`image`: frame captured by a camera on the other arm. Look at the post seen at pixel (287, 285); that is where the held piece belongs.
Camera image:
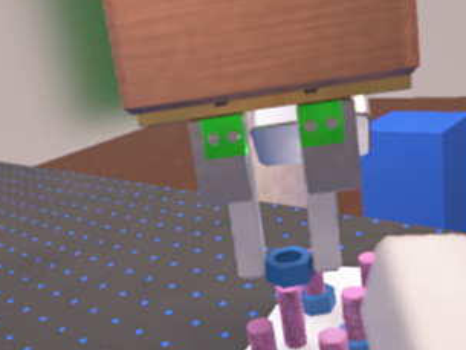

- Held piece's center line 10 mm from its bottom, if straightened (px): (288, 256)
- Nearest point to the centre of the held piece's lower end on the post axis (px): (284, 263)
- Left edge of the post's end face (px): (275, 286)
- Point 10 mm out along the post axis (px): (285, 266)
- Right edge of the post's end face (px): (299, 283)
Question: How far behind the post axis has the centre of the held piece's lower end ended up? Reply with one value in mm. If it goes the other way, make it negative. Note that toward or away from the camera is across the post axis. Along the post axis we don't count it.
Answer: -14.3
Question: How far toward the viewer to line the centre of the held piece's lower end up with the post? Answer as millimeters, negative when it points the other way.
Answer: -14.3
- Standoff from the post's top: 12.0 mm
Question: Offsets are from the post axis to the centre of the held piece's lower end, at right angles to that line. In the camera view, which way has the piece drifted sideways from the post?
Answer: To the right
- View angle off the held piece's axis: 62 degrees
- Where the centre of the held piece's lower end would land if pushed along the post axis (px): (294, 300)
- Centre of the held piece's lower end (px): (291, 276)
